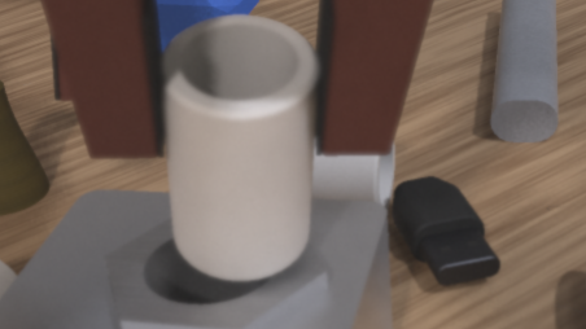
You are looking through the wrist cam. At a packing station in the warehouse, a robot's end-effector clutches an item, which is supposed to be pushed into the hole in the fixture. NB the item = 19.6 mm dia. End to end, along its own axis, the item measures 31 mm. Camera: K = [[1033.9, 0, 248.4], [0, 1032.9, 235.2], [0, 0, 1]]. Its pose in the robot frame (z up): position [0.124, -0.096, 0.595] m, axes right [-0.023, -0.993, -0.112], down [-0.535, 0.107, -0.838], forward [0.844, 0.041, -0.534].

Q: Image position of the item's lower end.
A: (241, 227)
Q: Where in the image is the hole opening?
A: (211, 263)
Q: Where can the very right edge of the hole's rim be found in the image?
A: (279, 253)
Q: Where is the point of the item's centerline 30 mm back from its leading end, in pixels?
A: (239, 65)
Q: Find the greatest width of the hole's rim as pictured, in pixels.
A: 138 px
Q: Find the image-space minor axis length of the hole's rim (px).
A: 76 px
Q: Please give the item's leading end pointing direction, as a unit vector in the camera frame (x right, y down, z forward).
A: [0.00, 0.66, 0.75]
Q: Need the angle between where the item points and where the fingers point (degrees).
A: 9 deg
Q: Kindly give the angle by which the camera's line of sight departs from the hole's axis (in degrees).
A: 56 deg
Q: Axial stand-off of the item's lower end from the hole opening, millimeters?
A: 4.0 mm
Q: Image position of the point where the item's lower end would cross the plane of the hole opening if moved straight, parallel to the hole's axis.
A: (244, 250)
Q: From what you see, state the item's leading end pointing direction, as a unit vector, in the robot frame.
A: [0.28, 0.10, -0.95]
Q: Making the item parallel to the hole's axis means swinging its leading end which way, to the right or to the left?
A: Right
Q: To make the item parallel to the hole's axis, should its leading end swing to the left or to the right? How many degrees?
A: Right, 4 deg
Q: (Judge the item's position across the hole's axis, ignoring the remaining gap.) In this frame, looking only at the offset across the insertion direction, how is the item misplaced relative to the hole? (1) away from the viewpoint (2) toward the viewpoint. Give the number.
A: 1
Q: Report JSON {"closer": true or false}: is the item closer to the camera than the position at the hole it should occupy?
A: {"closer": false}
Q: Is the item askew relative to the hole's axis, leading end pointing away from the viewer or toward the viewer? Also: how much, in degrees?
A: Away, 17 deg
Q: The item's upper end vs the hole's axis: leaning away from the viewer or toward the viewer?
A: Toward
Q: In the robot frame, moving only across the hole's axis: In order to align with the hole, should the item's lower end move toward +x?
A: No
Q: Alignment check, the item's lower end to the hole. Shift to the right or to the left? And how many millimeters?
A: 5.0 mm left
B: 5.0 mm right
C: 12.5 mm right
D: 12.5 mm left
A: A
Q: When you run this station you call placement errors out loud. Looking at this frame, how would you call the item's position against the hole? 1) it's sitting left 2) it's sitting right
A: 2
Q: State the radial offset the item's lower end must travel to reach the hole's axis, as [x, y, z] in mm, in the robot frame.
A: [-2.4, 4.8, 0.0]
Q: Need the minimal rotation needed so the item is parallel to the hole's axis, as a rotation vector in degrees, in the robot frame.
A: [-6, 16, 0]
